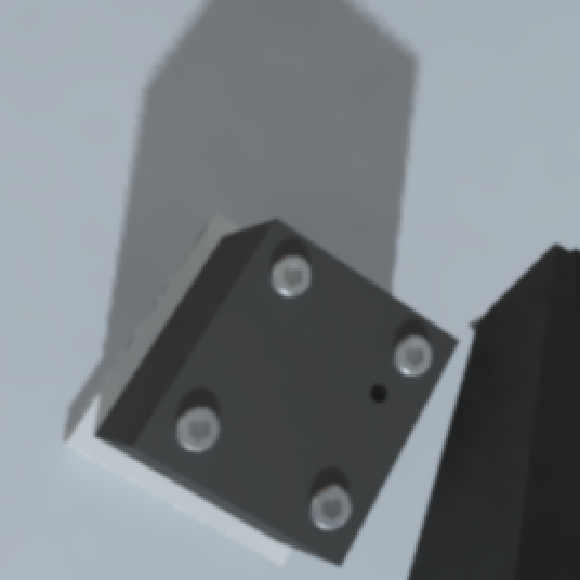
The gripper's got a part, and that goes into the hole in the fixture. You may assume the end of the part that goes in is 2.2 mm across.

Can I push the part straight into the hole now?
Not yet. Swing the part's back end 4° up in the image and 5° away from the camera, pivoting on its leading end. Move the part 8.7 mm down in the image and 8.7 mm toward the camera. Then guide it straight in.
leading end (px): (469, 324)
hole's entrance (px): (379, 393)
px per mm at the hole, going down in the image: 7.7
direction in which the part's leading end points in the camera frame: [-0.41, 0.13, 0.91]
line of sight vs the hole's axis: 22°
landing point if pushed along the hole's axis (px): (438, 326)
